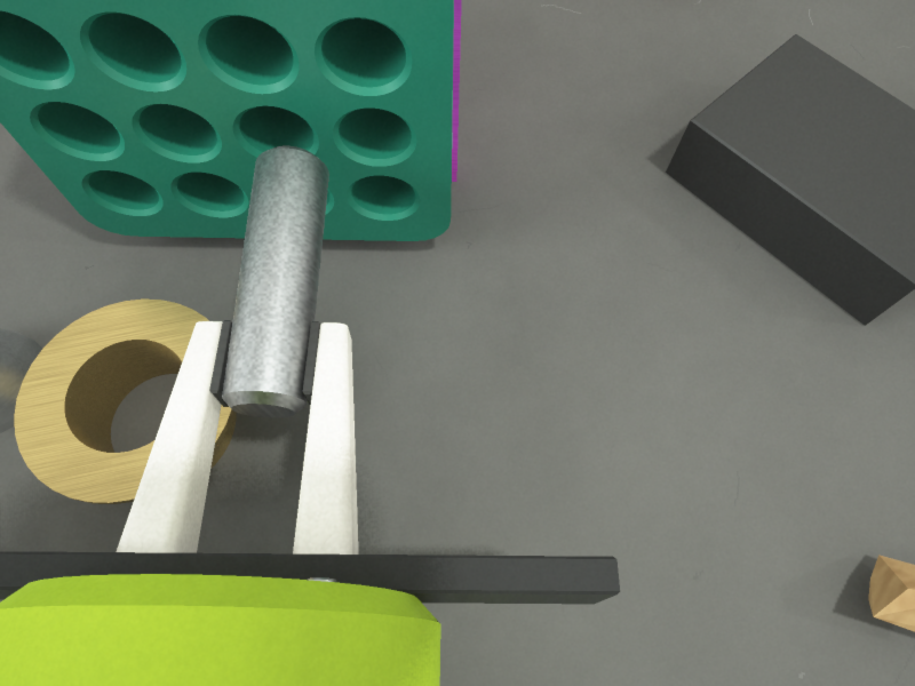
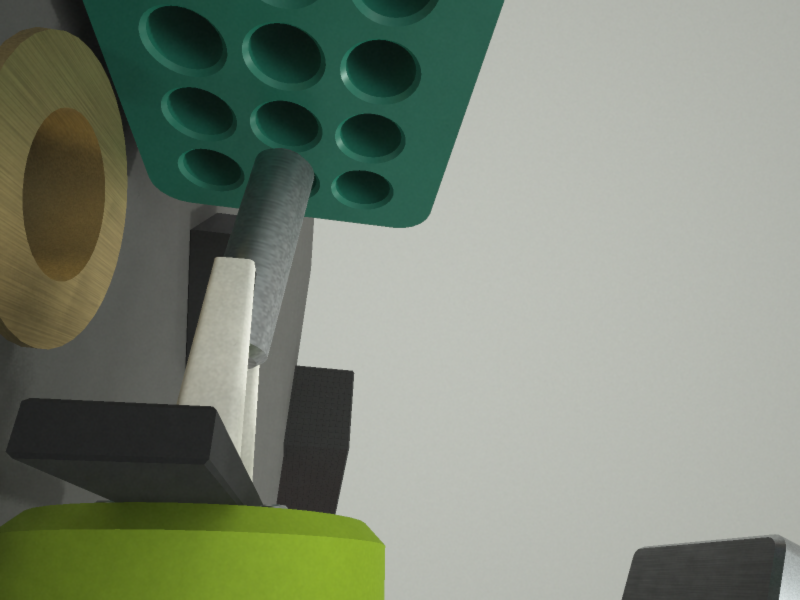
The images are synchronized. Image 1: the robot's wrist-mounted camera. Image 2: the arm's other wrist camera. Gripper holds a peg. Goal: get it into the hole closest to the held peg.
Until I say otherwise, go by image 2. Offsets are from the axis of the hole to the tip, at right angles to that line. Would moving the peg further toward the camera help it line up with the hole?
Yes
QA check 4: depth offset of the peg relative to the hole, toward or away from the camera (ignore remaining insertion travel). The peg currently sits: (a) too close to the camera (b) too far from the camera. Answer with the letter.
b
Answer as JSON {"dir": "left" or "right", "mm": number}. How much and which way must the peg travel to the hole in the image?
{"dir": "left", "mm": 2}
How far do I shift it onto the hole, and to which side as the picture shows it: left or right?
2 mm to the left
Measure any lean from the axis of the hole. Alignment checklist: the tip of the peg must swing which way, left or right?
left
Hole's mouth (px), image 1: x=276, y=137
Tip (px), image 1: x=293, y=162
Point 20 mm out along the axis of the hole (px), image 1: x=265, y=207
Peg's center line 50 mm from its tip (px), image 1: x=268, y=372
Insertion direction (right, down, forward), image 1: [0.01, -0.91, 0.41]
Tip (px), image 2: x=286, y=164
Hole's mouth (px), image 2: x=286, y=128
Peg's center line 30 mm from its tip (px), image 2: x=259, y=255
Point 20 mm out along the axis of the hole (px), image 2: x=276, y=186
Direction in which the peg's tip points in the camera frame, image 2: [0.13, -0.87, 0.47]
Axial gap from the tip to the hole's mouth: 8 mm
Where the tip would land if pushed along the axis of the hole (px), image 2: x=290, y=141
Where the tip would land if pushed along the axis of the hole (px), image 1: x=297, y=134
